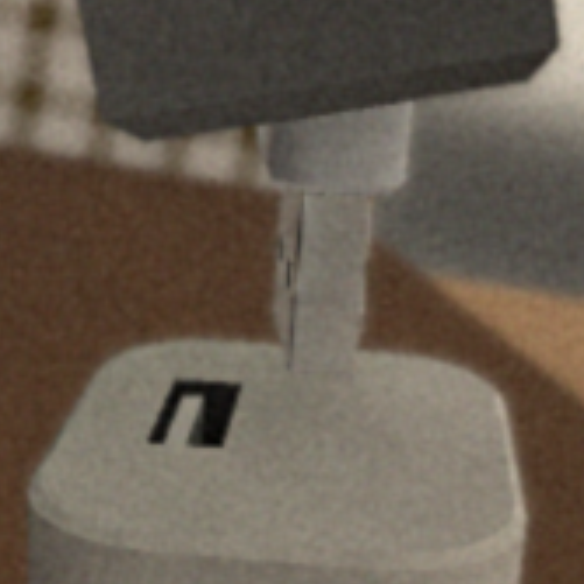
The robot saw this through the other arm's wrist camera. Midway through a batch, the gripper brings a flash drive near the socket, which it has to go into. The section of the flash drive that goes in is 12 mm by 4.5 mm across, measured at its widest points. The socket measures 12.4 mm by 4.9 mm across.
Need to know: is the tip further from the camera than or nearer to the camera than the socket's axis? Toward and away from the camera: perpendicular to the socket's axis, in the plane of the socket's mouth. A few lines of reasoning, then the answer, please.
Tip at (312, 342), socket at (197, 411)
Gap along the axis ≈ 4.4 mm
Pushed straight in, it lands at (308, 404)
Its miss has a component of 12.2 px further from the camera
Scale that way ≈ 5.26 px/mm
Offset = 12.2 / 5.26 = 2.3 mm
Answer: Further
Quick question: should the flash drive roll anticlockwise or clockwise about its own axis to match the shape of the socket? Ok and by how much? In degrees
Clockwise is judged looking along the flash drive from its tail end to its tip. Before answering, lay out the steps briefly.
Across its tip, its midline runs from (279, 341) to (345, 343)
Matched to the socket, that would run from (279, 339) to (345, 345)
So it's rolled about 10° anticlockwise
Answer: Clockwise, 10°
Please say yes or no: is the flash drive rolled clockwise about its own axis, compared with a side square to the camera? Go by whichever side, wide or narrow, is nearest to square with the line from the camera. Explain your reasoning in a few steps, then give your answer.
Across its tip, its midline runs from (279, 341) to (345, 343)
Square to the camera, that would run from (279, 339) to (346, 345)
So it's rolled about 8° anticlockwise
Answer: No
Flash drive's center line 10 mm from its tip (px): (324, 197)
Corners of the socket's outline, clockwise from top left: (174, 378), (243, 383), (222, 449), (145, 443)
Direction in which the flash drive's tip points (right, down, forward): [-0.07, 0.93, 0.36]
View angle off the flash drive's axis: 70°
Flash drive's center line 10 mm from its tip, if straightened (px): (321, 196)
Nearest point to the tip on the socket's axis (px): (199, 348)
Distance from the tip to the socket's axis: 7.8 mm
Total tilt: 2°
